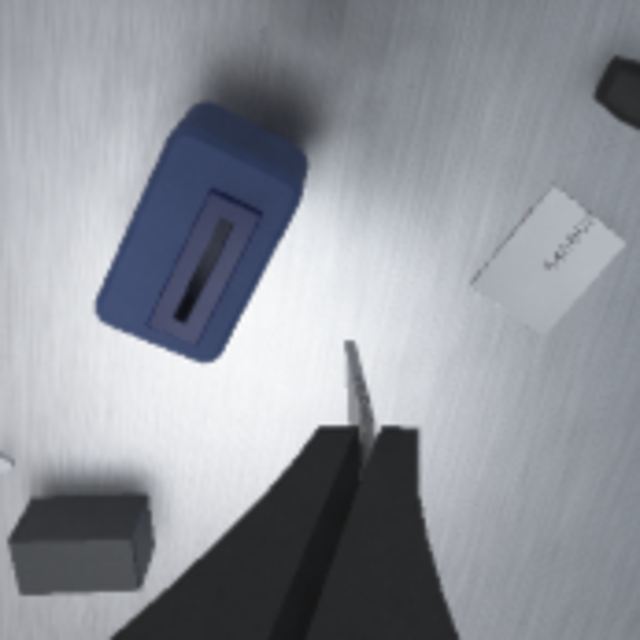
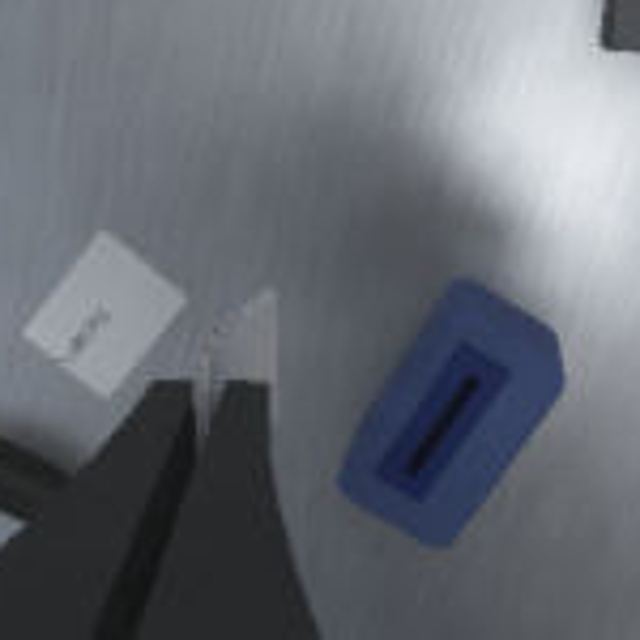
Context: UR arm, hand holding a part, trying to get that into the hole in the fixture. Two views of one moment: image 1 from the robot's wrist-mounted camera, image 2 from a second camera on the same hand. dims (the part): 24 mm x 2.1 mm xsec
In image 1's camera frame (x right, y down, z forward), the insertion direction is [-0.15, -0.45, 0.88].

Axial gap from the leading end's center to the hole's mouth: 19.0 mm
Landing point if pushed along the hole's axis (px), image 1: [353, 352]
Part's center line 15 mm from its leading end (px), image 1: [360, 432]
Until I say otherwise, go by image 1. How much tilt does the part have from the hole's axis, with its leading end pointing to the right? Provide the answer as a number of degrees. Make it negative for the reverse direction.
-6
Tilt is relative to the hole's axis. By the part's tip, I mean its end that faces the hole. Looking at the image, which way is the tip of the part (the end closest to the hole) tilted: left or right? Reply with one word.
left
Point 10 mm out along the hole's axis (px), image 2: [437, 448]
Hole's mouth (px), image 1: [202, 272]
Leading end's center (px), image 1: [352, 394]
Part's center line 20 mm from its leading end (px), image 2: [230, 397]
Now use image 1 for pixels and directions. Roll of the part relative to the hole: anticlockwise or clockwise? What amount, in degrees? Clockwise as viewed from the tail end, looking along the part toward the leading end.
Anticlockwise, 29°
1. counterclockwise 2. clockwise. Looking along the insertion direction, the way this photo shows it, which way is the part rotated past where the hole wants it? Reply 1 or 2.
1
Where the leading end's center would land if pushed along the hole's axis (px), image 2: [293, 322]
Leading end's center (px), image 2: [272, 354]
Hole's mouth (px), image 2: [440, 427]
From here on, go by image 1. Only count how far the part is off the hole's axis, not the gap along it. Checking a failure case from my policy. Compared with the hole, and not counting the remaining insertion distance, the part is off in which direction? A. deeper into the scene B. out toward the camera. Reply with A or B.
A
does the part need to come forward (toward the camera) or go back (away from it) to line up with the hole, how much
forward, 11.5 mm
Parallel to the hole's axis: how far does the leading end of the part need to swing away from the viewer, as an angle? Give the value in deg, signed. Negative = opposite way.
-2
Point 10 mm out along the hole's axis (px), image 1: [194, 291]
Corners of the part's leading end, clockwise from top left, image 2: [266, 288], [278, 289], [277, 418], [266, 417]
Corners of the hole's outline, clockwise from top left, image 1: [220, 217], [235, 223], [185, 324], [171, 318]
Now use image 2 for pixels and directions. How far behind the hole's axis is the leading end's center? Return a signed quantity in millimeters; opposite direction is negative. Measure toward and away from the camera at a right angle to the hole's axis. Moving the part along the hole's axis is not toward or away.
-10.0
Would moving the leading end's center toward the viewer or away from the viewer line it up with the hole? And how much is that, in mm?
Away, 10.0 mm
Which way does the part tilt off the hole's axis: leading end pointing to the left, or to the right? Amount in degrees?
Right, 6°
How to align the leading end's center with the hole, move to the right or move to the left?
Right
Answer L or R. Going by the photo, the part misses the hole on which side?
L
